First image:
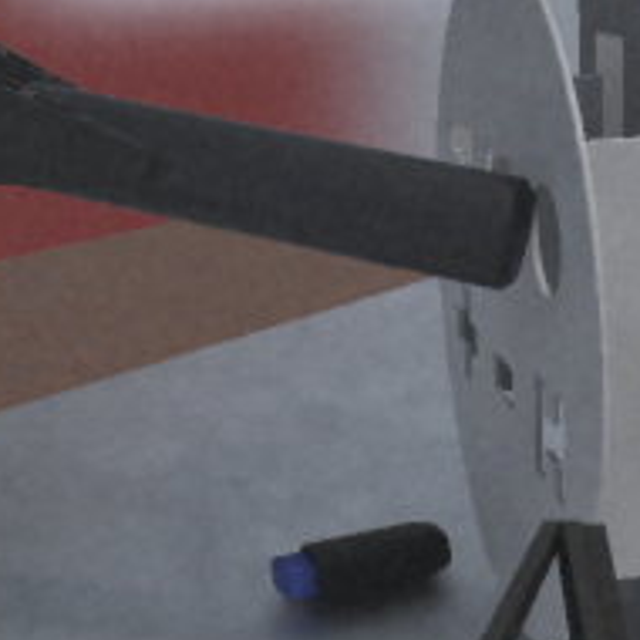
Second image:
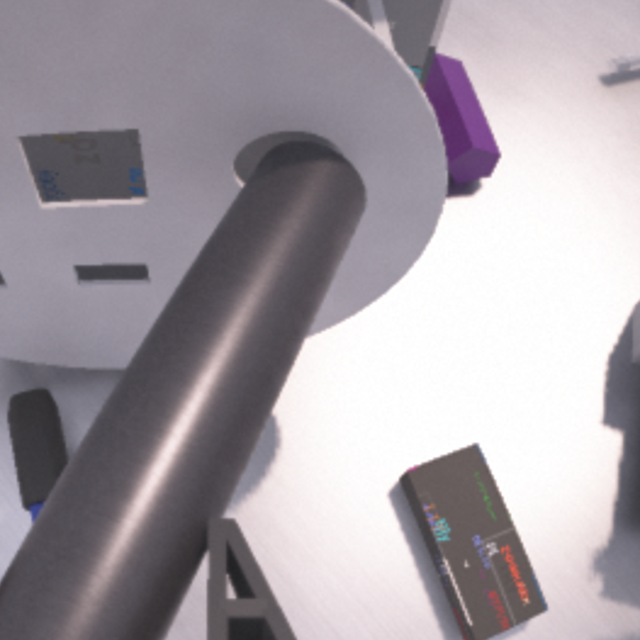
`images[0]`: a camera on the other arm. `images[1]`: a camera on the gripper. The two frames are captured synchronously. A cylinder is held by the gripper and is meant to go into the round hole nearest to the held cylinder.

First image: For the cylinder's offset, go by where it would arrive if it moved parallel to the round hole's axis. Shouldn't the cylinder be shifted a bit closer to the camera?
No

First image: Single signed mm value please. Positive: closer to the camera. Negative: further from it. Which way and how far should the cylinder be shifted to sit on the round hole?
-5

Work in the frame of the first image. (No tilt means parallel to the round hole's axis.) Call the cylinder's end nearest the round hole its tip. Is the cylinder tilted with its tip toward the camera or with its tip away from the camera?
It's tilted 21° with its tip toward the camera.

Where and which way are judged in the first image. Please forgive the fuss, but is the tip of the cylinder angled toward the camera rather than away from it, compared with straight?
Yes

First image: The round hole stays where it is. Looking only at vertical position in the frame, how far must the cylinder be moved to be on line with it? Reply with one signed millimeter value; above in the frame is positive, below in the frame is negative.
-1 mm

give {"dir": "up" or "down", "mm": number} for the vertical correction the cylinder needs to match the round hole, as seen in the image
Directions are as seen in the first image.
{"dir": "down", "mm": 1}

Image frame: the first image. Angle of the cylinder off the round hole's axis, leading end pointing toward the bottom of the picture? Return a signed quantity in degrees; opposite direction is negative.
16

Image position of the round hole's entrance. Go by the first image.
(545,240)

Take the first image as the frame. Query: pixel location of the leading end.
(523,236)

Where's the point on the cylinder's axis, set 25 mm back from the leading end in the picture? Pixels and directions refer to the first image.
(400,211)

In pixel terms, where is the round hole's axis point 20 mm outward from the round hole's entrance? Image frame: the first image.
(446,248)

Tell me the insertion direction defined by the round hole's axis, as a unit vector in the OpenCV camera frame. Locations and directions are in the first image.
[0.99, -0.08, 0.09]

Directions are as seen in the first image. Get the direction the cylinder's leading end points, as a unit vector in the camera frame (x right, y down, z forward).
[0.94, 0.22, -0.25]

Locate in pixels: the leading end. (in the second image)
(314,183)

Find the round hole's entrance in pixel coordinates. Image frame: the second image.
(289,168)

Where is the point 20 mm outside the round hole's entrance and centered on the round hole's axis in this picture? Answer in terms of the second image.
(295,248)

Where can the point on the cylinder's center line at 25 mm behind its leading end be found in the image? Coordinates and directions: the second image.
(270,262)

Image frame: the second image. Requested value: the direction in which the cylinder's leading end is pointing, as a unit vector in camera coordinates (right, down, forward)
[0.40, -0.81, 0.44]

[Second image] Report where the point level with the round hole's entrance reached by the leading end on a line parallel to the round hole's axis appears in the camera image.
(312,162)

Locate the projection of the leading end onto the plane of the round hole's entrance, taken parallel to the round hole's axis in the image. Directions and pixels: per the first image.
(551,234)
